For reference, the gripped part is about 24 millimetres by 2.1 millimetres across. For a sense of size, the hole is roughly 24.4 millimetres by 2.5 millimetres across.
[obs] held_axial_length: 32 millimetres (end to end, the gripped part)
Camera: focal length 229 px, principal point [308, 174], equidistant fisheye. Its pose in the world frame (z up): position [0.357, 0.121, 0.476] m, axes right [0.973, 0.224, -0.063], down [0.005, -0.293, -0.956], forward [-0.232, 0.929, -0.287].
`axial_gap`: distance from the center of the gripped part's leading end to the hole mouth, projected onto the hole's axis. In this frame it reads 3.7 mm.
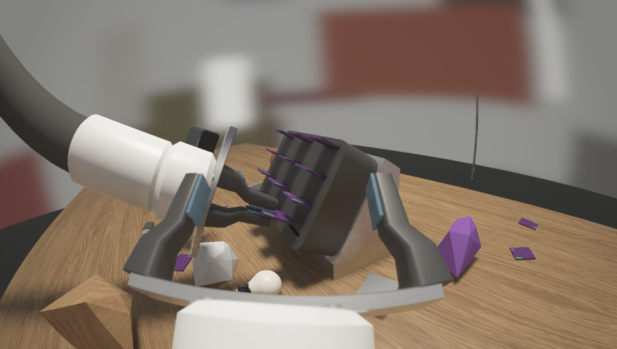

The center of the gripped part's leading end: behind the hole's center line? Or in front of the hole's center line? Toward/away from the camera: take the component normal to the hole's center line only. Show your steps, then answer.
Leading end at [290, 219], hole at [293, 229]
Gap along the axis ≈ 3.7 mm
Pushed straight in, it lands at [293, 220]
Its miss has a component of 2.0 px away from the viewer
Scale that way ≈ 0.56 px/mm
Offset = 2.0 / 0.56 = 3.6 mm
Final answer: Behind

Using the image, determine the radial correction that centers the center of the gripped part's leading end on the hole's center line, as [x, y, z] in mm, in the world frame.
[0.9, -6.7, -5.6]

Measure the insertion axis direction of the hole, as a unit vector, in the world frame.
[0.67, 0.53, -0.52]

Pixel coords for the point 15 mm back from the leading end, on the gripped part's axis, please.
[276, 214]

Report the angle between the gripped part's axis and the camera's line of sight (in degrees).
58

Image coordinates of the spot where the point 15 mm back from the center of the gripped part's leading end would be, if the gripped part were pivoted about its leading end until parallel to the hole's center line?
[275, 215]
